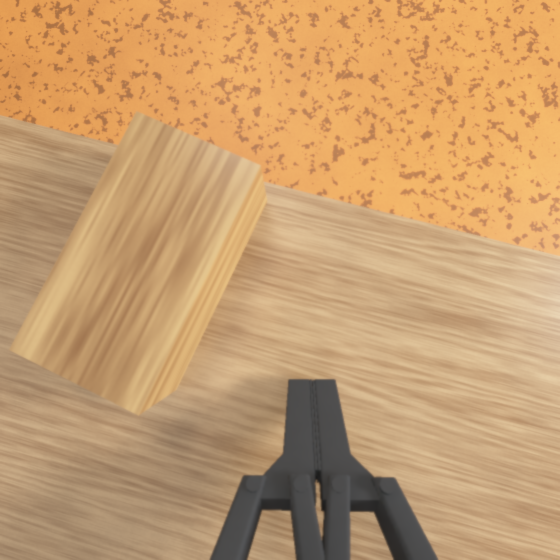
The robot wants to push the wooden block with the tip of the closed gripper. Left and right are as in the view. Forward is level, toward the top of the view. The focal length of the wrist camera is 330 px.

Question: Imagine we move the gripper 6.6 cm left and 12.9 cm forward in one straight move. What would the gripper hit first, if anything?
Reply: The wooden block

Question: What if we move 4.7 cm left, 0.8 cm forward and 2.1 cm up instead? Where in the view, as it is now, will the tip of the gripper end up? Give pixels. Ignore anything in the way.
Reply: (188, 377)

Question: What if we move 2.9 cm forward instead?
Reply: (310, 319)

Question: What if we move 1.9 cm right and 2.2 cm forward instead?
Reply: (355, 334)
